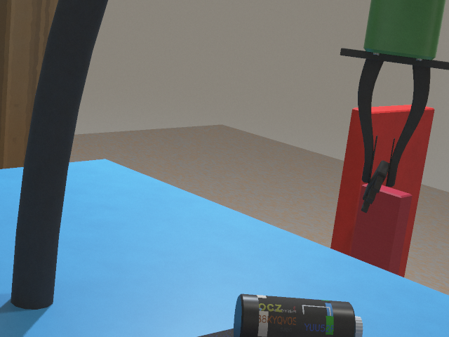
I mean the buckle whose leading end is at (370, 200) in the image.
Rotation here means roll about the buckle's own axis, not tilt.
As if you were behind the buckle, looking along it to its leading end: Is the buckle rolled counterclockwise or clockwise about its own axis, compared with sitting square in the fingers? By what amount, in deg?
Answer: 19° counterclockwise
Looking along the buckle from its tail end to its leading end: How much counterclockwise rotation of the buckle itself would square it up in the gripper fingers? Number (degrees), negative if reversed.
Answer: -19
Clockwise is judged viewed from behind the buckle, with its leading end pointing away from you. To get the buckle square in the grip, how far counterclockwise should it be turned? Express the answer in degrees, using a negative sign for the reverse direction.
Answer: -19
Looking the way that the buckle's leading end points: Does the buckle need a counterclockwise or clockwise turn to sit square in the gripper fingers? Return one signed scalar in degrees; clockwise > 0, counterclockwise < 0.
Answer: 19
